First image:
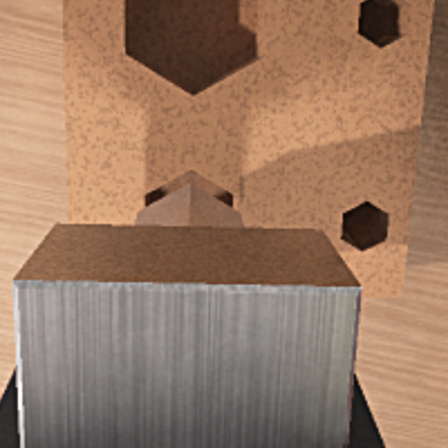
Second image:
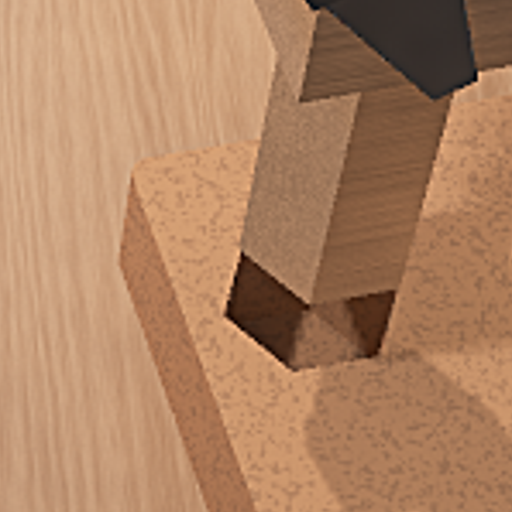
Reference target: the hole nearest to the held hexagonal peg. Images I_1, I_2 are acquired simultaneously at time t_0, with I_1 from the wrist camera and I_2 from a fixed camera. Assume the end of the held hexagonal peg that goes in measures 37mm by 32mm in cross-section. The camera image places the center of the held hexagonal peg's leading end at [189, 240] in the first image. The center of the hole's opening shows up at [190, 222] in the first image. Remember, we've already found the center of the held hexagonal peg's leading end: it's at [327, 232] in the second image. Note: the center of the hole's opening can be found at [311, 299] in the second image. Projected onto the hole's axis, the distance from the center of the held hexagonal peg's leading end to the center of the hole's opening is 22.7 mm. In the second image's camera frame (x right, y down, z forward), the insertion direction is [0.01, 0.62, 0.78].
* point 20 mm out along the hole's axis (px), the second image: [325, 241]
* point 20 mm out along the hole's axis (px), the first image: [189, 238]
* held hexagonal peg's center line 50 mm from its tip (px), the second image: [365, 73]
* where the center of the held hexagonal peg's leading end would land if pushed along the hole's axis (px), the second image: [311, 298]
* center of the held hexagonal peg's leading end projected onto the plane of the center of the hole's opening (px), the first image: [189, 222]
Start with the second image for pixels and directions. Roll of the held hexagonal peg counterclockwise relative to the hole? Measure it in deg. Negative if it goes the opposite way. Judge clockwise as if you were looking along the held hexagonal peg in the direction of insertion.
0
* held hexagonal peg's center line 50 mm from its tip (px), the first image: [187, 296]
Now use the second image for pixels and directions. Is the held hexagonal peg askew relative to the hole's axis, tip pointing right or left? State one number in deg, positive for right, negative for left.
0
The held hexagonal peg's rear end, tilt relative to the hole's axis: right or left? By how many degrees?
0°
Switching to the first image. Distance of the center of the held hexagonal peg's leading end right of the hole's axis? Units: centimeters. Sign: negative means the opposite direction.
0.0
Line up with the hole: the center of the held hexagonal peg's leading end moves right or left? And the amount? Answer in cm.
0.0 cm
